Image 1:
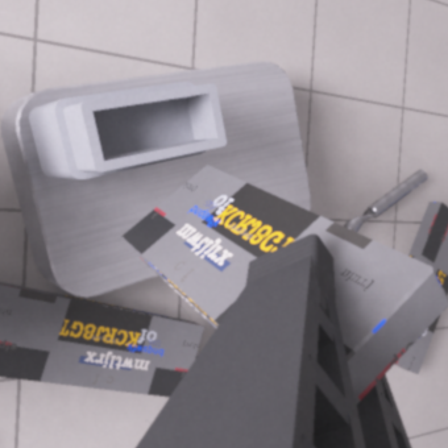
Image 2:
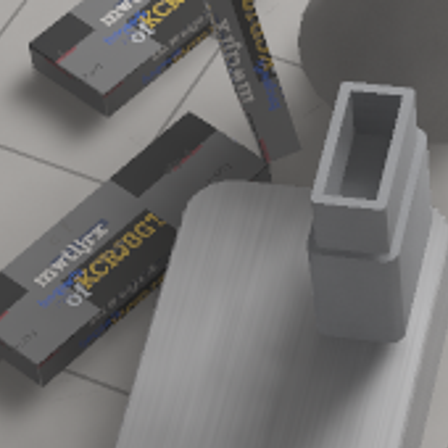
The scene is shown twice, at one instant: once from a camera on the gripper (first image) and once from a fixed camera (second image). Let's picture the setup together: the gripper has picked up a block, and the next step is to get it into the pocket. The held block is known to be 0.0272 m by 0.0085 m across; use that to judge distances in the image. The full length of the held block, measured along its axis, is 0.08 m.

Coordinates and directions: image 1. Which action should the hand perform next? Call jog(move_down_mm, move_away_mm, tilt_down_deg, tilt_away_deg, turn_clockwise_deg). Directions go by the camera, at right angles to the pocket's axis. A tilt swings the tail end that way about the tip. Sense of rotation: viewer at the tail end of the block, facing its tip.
jog(-21.2, -2.9, -11, 2, 28)
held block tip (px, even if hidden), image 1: [174, 211]
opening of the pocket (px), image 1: [159, 125]
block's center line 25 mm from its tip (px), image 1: [218, 240]
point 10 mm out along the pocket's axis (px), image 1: [175, 123]
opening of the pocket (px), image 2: [363, 144]
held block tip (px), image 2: [267, 120]
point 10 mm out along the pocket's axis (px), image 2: [360, 112]
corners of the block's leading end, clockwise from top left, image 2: [236, 90], [269, 78], [299, 150], [266, 163]
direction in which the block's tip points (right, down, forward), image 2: [0.22, 0.61, 0.76]
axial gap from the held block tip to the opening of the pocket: 3 mm
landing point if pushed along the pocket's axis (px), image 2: [269, 128]
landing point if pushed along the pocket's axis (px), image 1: [170, 210]
